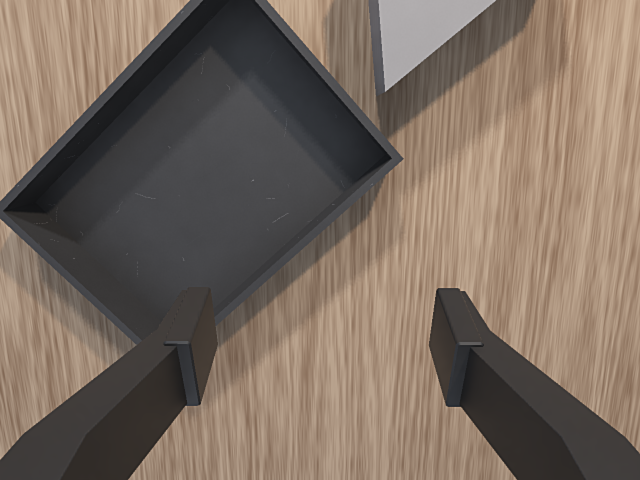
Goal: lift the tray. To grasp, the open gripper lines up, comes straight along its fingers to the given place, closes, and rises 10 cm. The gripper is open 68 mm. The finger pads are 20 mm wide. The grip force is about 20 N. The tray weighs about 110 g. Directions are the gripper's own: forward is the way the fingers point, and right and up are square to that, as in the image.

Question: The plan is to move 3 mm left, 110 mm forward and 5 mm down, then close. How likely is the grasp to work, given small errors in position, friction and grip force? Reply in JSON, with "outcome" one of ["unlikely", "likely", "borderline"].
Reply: {"outcome": "borderline"}

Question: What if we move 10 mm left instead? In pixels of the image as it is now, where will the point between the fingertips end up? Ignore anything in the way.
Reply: [290, 317]

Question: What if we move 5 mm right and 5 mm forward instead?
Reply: [340, 307]

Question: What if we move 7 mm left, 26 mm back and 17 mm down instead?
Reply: [299, 421]

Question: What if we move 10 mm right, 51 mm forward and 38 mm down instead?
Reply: [345, 314]

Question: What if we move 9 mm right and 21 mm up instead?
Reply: [353, 258]

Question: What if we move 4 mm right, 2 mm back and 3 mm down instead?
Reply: [336, 330]

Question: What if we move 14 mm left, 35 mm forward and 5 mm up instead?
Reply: [285, 248]

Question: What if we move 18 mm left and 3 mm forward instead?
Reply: [265, 311]
